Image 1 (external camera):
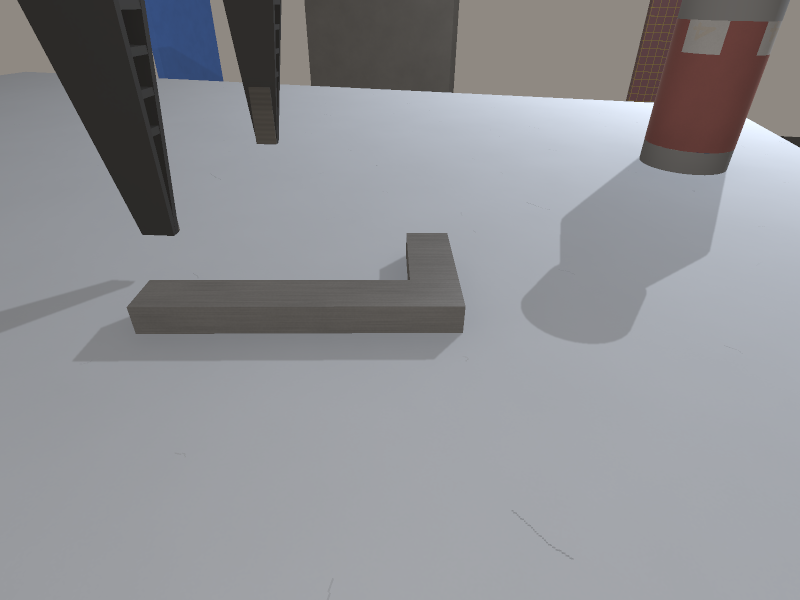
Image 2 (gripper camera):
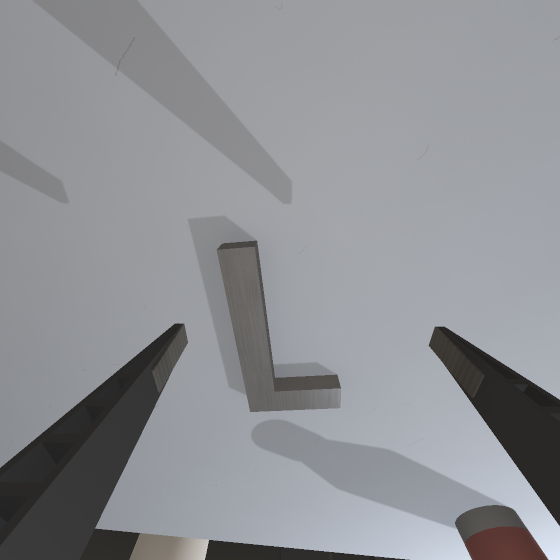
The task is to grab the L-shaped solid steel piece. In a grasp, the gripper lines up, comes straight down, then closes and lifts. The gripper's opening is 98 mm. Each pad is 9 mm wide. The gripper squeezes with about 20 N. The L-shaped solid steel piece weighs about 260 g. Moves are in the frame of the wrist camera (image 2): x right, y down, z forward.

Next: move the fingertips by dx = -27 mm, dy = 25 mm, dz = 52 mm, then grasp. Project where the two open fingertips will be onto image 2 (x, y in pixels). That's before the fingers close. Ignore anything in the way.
(176, 355) and (333, 357)

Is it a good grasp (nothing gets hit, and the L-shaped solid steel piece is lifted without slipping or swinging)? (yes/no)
yes
